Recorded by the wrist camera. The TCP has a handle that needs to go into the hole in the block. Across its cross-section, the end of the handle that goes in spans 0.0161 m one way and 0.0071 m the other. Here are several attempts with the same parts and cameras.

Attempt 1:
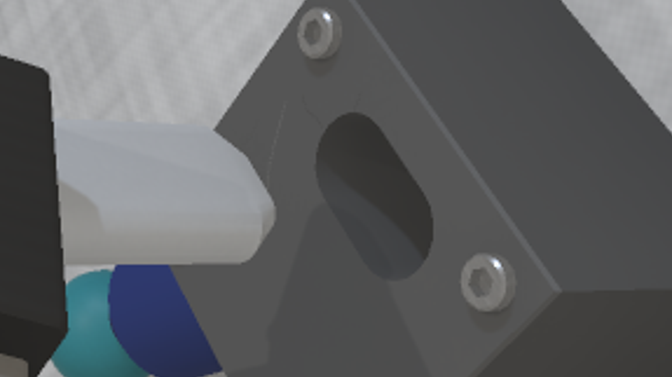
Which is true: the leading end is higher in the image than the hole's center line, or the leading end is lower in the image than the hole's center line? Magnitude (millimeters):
0.0 mm
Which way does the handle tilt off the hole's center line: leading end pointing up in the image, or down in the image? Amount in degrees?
0.0 deg
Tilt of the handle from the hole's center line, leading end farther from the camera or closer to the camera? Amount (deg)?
0.0 deg
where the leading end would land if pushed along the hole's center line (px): (371, 195)

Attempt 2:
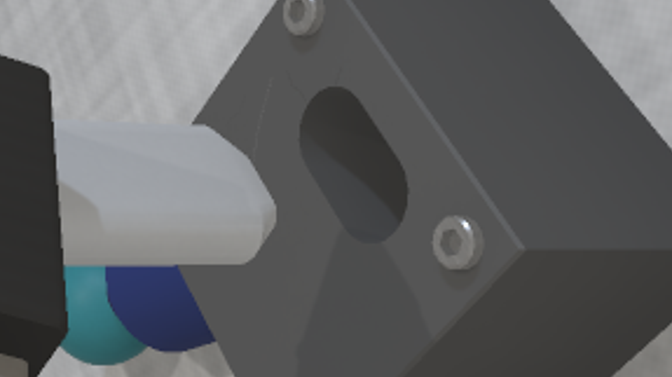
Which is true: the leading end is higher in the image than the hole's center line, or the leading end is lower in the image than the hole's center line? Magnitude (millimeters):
lower, 3.6 mm
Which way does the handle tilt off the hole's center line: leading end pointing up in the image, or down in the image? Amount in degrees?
up, 0.2 deg
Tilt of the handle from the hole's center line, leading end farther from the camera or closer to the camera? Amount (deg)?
closer, 0.2 deg
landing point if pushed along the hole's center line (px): (406, 197)

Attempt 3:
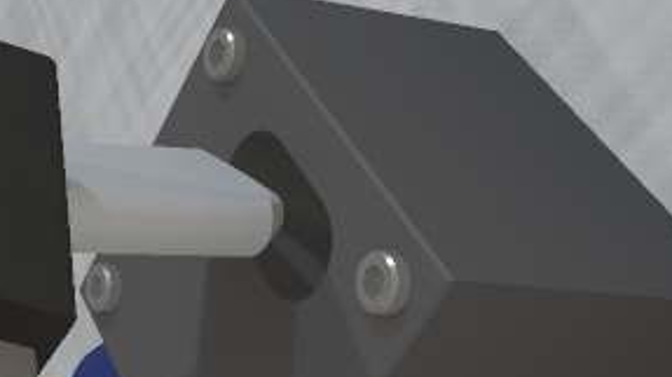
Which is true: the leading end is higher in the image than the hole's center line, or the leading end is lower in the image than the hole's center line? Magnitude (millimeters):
higher, 0.8 mm
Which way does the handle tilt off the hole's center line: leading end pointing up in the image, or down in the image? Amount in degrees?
up, 2.8 deg
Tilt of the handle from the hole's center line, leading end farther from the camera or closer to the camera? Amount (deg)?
farther, 4.3 deg
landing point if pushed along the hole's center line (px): (258, 203)

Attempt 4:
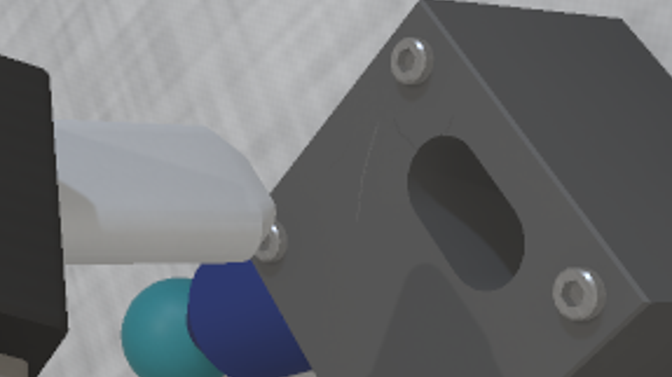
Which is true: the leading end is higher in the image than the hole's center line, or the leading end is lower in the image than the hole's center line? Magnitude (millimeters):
higher, 1.7 mm
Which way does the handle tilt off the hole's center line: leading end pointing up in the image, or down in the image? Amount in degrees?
0.0 deg
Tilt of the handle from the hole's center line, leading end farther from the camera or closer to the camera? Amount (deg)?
0.0 deg
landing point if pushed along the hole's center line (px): (493, 197)

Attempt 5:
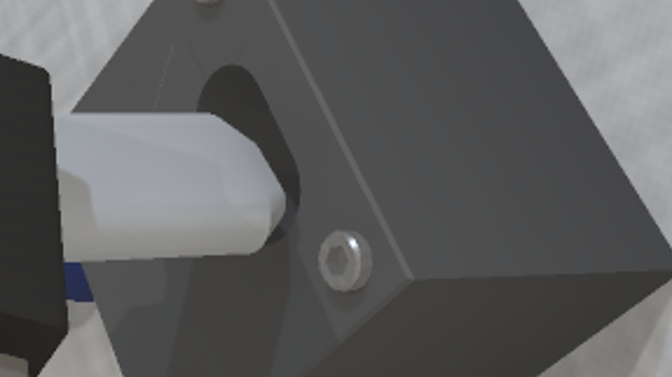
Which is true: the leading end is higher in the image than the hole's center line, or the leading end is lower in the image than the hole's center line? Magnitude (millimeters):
lower, 2.8 mm
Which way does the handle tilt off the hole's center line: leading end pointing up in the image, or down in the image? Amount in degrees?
up, 1.2 deg
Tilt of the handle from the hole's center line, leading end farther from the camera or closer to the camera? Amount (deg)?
closer, 1.7 deg
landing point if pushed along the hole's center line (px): (262, 181)
